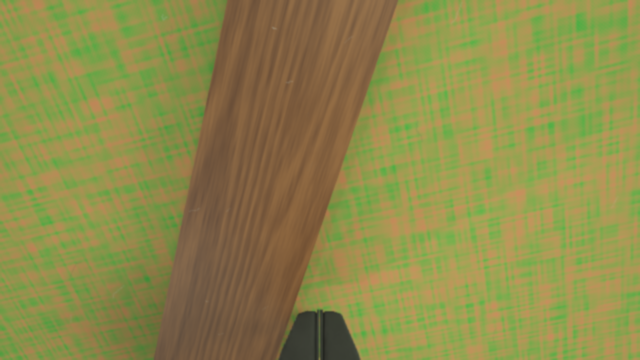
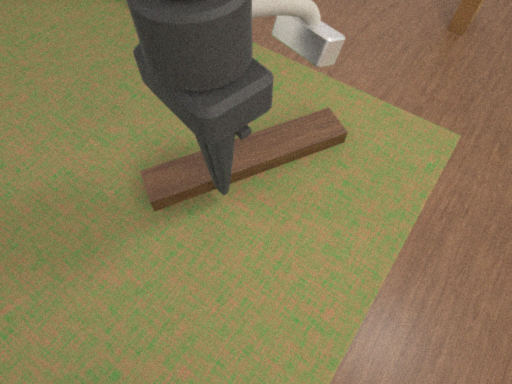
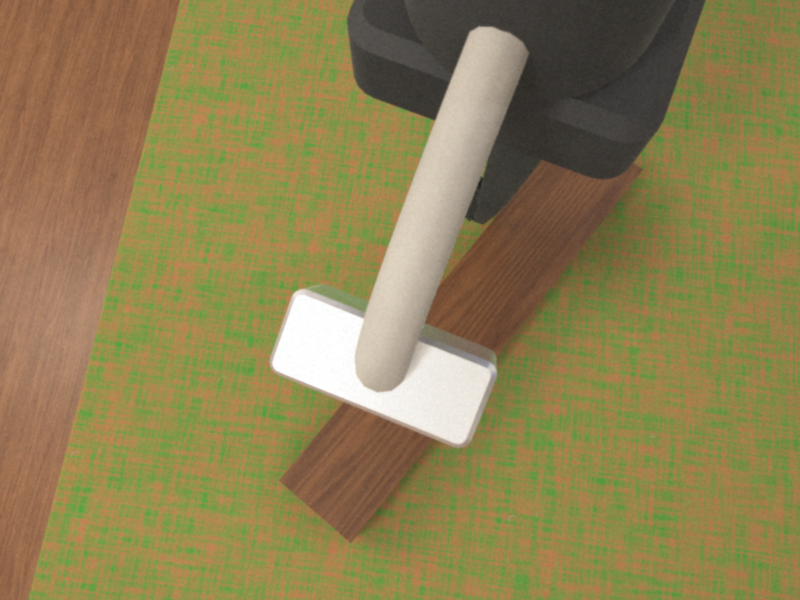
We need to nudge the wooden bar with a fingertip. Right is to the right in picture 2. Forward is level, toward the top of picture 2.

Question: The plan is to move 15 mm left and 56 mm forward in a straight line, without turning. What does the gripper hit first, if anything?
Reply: The wooden bar
